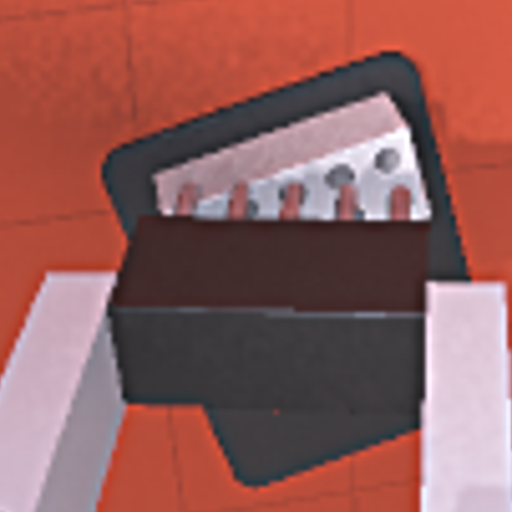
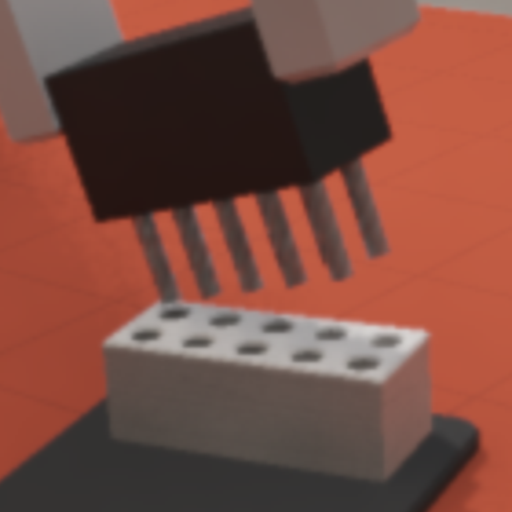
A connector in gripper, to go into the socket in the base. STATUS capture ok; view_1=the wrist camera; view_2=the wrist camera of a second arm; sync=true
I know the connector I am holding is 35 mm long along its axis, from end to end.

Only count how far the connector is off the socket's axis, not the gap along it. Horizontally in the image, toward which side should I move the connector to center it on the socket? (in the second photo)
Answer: The left.
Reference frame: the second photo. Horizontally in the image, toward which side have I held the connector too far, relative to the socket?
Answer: The right.
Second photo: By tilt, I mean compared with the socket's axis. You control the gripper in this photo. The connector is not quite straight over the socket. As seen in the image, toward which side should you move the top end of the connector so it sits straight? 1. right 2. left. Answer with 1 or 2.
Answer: 1
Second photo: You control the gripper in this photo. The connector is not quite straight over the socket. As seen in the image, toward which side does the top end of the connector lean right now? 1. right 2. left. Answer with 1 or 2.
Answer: 2
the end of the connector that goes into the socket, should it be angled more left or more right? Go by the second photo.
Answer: left
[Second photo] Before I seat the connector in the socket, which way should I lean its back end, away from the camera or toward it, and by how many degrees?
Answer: Toward the camera, by 8 degrees.
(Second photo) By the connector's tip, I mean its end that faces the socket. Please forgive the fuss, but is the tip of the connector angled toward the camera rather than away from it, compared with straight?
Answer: Yes
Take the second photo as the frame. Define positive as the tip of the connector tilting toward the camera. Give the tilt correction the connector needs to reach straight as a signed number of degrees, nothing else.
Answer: -8
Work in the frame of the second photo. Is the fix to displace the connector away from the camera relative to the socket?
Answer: No
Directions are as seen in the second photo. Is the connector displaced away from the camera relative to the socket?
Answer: Yes
